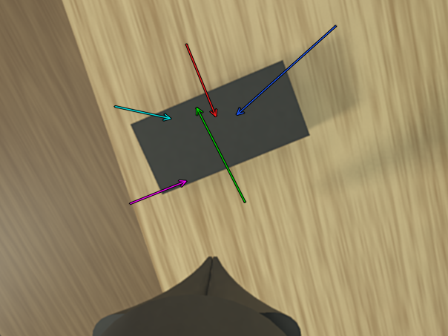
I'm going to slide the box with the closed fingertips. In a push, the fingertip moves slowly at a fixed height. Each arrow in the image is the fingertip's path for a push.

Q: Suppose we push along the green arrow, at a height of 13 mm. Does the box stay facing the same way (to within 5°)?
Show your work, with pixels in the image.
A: The push goes from (244, 201) to (196, 108).
In the image, it goes mostly up.
The center of mass is at (220, 129).
The push's line passes left of the center of mass.
Pushing up, left of the center of mass, turns it clockwise.
Answer: No.
